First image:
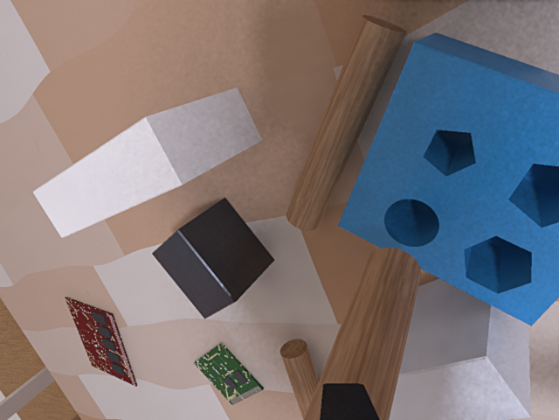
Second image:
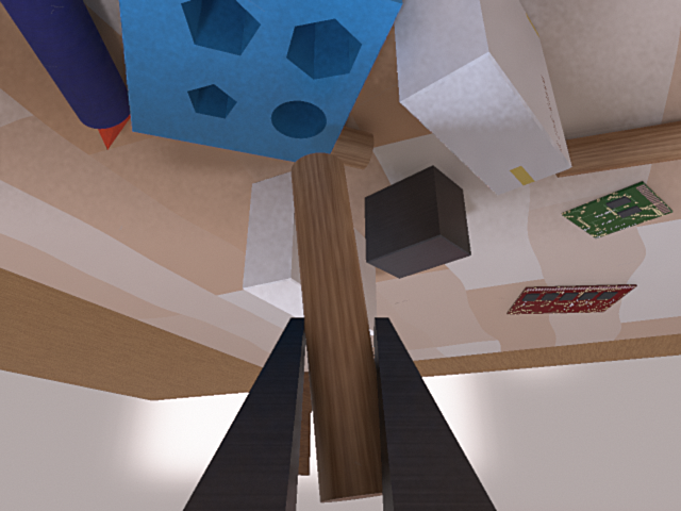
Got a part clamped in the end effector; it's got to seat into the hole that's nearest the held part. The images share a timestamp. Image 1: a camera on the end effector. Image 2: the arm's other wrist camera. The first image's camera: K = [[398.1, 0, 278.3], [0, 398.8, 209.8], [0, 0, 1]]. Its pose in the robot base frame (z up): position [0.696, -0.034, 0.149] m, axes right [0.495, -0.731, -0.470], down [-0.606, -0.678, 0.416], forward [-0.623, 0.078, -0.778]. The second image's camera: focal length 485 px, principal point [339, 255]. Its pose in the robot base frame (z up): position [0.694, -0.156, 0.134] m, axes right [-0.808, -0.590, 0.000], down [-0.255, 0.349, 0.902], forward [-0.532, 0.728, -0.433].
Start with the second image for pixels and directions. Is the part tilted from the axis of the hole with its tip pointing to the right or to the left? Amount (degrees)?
left, 6.5 degrees

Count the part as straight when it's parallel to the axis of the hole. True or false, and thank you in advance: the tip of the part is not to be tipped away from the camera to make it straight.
True

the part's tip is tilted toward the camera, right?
no

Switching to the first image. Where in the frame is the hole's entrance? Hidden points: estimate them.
[410, 223]

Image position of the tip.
[392, 269]

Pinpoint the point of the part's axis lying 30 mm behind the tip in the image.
[366, 353]

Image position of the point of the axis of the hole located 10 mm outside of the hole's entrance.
[403, 238]

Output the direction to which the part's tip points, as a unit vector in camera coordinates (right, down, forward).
[0.41, -0.53, 0.74]

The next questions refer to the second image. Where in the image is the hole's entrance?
[298, 120]

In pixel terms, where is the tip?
[317, 170]

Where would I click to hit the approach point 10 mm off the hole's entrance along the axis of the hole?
[297, 147]

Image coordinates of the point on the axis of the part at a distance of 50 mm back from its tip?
[338, 338]

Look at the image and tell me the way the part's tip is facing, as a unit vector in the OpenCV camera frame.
[-0.12, -0.87, 0.48]

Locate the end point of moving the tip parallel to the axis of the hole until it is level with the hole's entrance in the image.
[318, 121]

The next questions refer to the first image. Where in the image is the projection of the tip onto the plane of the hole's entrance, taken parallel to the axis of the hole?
[406, 239]

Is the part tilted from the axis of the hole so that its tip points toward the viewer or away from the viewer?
toward

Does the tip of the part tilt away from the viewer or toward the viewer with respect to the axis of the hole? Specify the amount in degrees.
toward, 5.7 degrees

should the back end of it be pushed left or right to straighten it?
left

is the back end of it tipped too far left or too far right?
right
